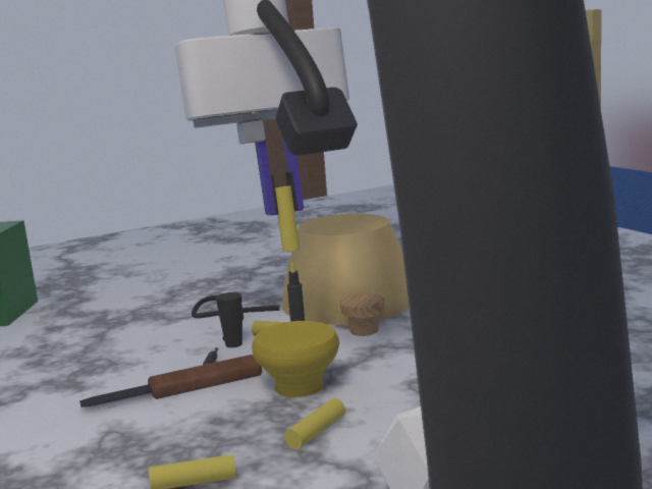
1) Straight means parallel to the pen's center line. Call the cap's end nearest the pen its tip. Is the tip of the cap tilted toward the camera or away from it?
toward
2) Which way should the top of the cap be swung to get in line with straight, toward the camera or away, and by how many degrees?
Toward the camera, 8°
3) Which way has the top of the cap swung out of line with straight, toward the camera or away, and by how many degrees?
Away from the camera, 8°
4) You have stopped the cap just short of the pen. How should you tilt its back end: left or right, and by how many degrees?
Right, 3°
